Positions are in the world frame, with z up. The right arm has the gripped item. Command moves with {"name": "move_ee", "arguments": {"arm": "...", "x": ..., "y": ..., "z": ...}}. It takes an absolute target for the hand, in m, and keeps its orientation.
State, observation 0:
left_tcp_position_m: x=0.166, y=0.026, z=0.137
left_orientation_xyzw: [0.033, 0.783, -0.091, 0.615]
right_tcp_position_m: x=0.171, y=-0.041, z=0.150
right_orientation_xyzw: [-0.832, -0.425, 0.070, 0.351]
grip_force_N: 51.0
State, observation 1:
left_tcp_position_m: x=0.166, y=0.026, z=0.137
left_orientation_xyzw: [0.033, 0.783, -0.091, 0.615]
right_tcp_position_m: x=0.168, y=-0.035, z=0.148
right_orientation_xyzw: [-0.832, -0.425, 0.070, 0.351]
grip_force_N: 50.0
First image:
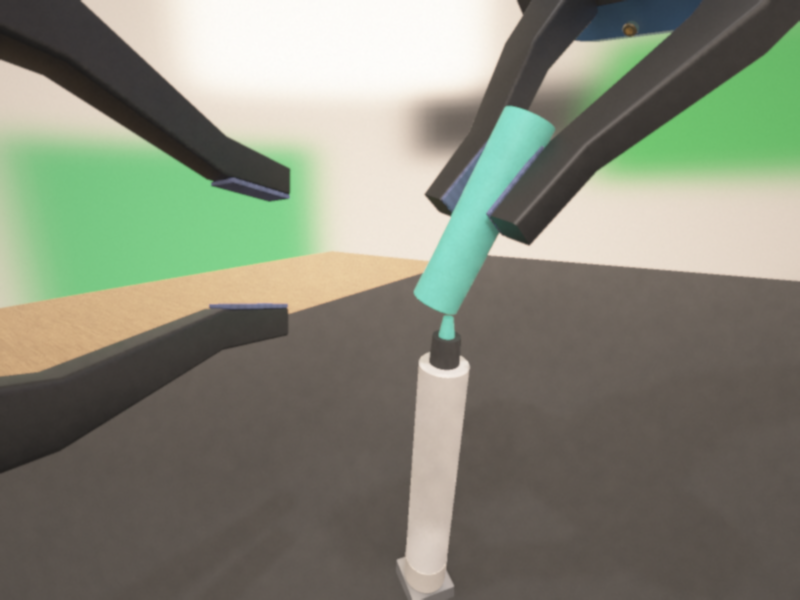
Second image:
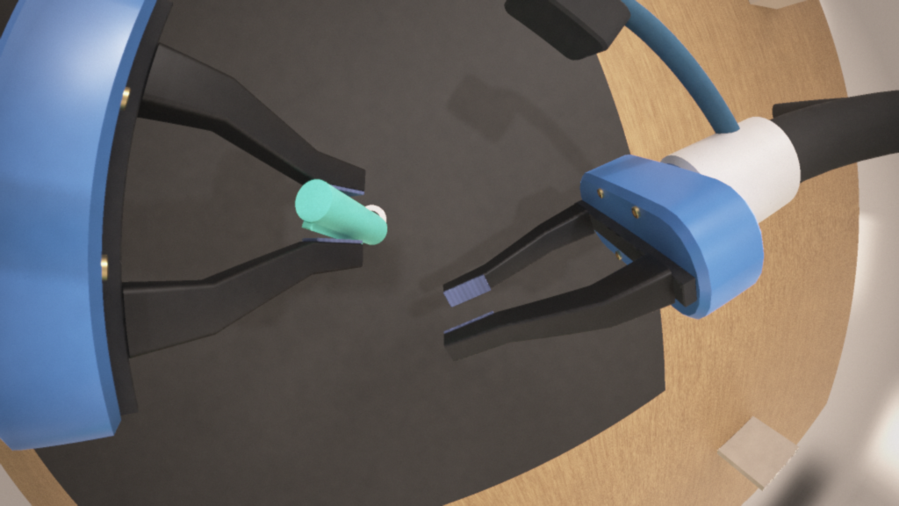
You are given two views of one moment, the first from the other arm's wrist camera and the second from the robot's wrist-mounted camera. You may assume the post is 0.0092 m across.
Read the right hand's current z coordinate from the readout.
0.148 m
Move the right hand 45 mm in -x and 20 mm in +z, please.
{"name": "move_ee", "arguments": {"arm": "right", "x": 0.123, "y": -0.035, "z": 0.168}}
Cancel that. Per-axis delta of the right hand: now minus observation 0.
x=-0.003, y=0.006, z=-0.002
